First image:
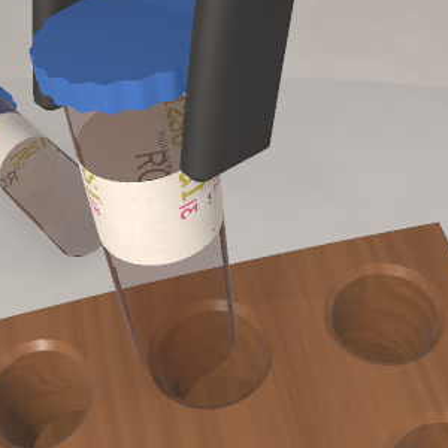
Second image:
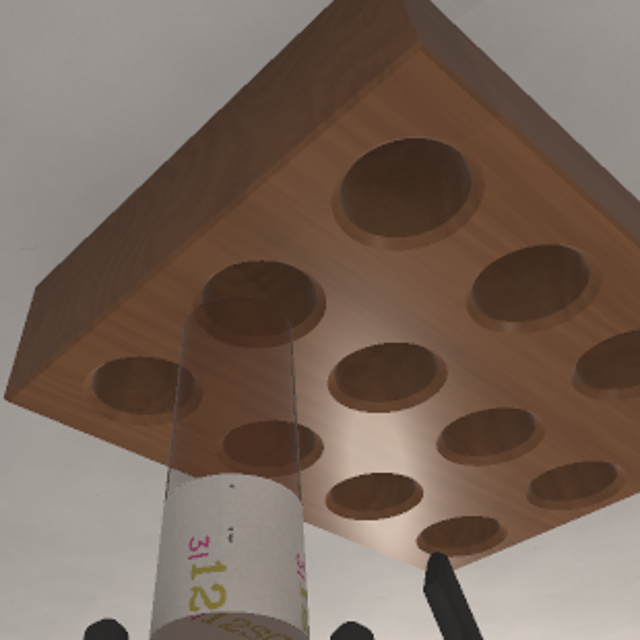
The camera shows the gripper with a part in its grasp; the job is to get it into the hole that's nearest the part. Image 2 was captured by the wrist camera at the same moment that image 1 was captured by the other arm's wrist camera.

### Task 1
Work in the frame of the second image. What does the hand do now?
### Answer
Swing the part's tail end 3.1° away from the viewer, pivoting on its leading end. Shift the part 5 mm to the right and 2 mm toward the viewer. Then slide it straight in.
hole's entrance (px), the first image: [210, 352]
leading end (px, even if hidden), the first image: [185, 339]
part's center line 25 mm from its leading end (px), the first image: [170, 270]
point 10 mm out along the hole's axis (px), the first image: [205, 329]
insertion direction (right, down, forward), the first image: [-0.04, 0.49, 0.87]
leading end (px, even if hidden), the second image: [237, 330]
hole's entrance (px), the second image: [259, 307]
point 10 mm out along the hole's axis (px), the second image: [261, 343]
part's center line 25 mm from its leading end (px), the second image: [235, 430]
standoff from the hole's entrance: 5 mm
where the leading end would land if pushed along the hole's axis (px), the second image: [237, 313]
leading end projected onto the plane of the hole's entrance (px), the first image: [188, 349]
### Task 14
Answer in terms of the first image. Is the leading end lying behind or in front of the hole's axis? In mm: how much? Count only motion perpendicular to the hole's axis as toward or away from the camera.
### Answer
behind, 2 mm
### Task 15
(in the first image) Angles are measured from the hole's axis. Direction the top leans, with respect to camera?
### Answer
Away from the camera.
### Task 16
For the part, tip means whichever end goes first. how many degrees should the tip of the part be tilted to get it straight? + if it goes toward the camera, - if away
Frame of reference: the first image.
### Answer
-3.2°
